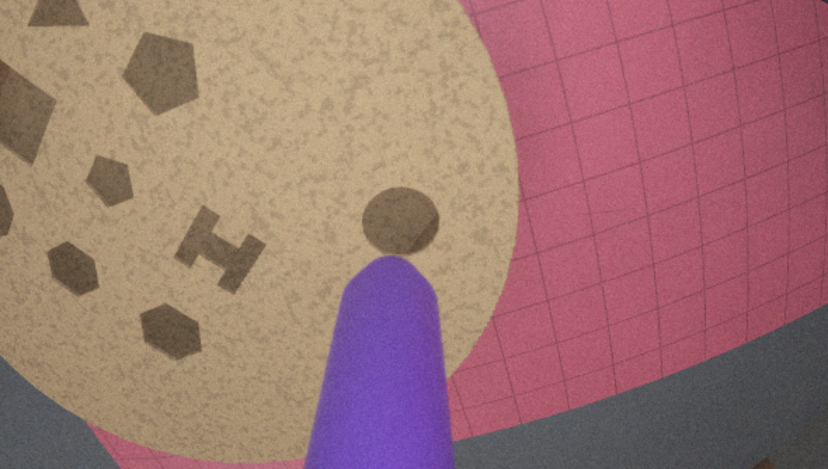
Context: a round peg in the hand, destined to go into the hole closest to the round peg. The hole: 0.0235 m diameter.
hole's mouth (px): (400, 222)
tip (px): (390, 282)
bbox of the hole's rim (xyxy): [362, 187, 439, 256]
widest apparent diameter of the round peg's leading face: 59 px
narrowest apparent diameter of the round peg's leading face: 52 px
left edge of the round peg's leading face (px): (361, 281)
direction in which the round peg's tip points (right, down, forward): [0.05, -0.20, 0.98]
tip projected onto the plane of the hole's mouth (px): (391, 231)
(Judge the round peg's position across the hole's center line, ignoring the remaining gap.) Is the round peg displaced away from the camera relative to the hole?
Yes
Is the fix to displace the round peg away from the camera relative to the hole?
No
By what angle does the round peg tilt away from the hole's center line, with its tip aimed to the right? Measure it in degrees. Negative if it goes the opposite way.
0.8
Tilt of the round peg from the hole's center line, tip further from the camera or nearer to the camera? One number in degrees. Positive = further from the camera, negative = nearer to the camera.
4.9
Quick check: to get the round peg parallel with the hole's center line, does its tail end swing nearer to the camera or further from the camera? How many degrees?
further, 4.9 degrees
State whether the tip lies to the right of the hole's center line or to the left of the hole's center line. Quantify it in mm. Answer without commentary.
left, 3.0 mm
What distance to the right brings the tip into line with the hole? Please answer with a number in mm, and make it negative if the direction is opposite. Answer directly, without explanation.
3.0
